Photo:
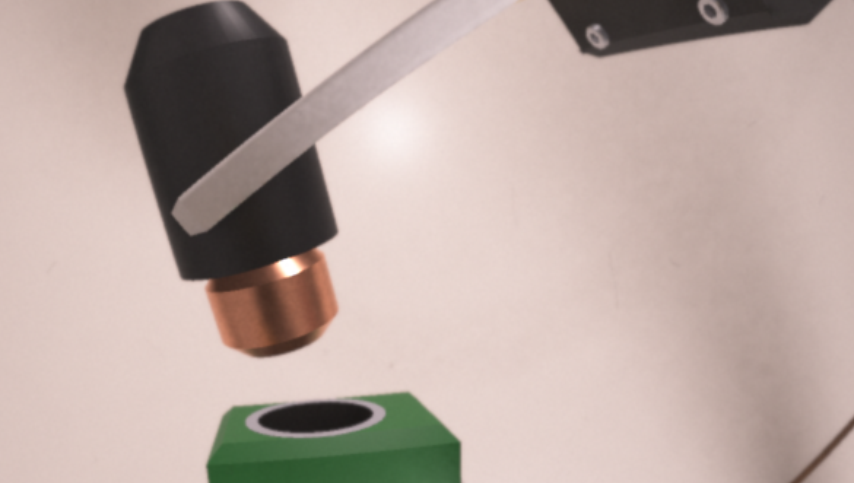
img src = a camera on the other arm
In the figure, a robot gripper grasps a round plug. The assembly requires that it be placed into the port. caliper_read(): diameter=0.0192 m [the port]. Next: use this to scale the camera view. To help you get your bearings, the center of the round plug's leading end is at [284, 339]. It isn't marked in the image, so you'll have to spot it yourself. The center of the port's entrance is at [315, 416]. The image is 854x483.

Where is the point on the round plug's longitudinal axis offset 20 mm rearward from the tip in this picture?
[247, 212]
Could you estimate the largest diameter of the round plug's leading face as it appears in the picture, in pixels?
84
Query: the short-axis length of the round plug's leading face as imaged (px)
27
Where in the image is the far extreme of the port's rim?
[313, 402]
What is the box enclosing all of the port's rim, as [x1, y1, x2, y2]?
[257, 401, 373, 433]
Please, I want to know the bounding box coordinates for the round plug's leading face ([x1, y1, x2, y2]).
[244, 322, 325, 357]
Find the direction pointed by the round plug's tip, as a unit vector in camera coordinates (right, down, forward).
[0.26, 0.92, 0.29]
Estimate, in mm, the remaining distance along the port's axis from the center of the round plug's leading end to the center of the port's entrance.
13.9 mm
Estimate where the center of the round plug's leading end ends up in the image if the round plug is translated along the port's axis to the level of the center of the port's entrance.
[291, 427]
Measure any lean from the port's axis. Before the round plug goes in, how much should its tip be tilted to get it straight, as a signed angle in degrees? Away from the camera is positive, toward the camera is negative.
-11°
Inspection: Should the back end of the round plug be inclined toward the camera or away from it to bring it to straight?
The back end should be inclined 11° away from the camera.
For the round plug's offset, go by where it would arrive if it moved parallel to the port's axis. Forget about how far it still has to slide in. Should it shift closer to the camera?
No
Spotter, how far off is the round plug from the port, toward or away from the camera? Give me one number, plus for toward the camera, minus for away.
+5.3 mm
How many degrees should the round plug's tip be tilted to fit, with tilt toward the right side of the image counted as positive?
-12°
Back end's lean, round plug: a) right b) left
b
